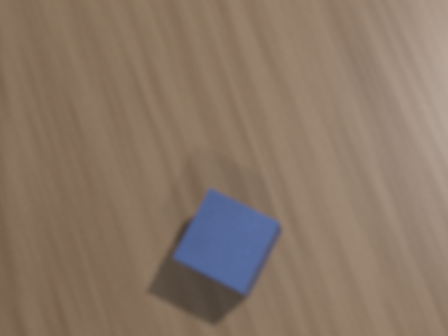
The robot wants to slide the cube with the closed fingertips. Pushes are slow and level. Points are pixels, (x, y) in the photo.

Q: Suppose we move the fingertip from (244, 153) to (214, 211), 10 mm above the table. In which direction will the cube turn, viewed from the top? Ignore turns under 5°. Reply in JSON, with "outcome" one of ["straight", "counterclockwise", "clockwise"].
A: {"outcome": "counterclockwise"}
